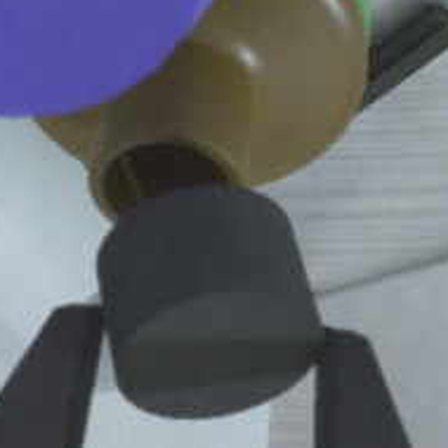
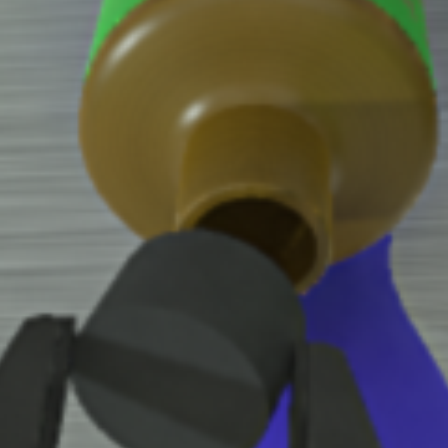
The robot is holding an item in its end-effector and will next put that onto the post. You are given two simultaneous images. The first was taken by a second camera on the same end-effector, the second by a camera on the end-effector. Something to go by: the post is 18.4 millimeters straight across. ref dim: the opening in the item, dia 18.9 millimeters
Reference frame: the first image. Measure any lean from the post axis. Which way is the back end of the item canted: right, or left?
It's canted right.
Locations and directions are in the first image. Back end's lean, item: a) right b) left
a
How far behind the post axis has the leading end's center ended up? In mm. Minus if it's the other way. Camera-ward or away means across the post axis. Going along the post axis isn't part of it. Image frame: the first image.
-1.5
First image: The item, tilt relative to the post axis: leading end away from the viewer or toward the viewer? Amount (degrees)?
Toward, 2°
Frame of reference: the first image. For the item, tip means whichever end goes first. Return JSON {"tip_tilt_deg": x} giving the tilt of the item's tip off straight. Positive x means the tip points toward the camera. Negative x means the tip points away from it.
{"tip_tilt_deg": 2}
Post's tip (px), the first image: [166, 190]
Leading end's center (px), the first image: [195, 251]
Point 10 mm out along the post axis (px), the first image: [157, 254]
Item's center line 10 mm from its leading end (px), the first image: [212, 324]
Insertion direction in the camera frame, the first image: [0.04, -0.66, 0.75]
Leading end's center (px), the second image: [211, 311]
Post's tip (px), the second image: [252, 248]
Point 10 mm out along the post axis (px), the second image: [249, 306]
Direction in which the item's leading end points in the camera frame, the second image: [0.29, -0.47, 0.83]
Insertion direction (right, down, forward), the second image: [0.03, -0.55, 0.83]
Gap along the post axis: 10.1 mm
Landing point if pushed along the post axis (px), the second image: [216, 254]
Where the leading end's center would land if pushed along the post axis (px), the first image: [202, 186]
